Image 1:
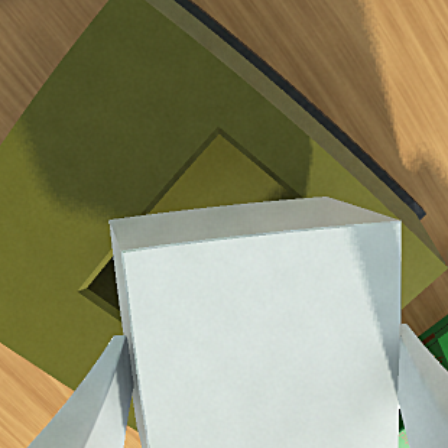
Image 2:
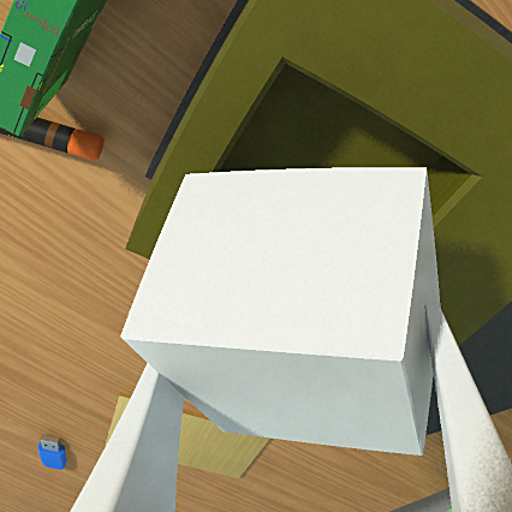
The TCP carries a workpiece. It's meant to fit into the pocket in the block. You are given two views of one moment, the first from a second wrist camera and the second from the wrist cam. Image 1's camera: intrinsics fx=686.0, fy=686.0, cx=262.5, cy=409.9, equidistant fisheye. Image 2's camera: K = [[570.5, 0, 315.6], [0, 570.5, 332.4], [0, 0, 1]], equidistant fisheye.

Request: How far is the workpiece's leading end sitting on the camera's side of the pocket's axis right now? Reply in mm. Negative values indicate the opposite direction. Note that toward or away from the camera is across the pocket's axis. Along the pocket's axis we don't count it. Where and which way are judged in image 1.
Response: -0.2
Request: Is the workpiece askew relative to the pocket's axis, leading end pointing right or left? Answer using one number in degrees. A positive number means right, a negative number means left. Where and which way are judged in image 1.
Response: -13
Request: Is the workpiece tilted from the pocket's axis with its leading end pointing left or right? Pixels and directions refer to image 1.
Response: Left
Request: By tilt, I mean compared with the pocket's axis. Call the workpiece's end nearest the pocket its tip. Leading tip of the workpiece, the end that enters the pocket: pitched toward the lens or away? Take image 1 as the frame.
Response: Away
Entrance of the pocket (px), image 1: (230, 279)
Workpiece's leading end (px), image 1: (228, 311)
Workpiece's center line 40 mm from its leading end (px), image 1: (271, 363)
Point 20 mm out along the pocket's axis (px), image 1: (229, 314)
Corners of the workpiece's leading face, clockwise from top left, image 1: (108, 219), (325, 196), (331, 392), (136, 425)
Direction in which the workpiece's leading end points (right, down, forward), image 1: [-0.26, -0.39, 0.88]
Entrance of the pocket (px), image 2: (324, 203)
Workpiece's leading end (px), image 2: (325, 244)
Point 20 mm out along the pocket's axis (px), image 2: (325, 249)
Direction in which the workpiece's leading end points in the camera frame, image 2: [0.19, -0.88, 0.44]
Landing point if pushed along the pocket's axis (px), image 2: (324, 202)
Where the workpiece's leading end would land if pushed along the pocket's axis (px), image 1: (229, 280)
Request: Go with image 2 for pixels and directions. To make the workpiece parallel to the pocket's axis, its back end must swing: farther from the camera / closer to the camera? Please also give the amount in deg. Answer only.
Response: Closer, 15°
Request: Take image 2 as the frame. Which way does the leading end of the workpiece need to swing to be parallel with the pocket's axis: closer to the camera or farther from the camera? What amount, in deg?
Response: Farther, 15°
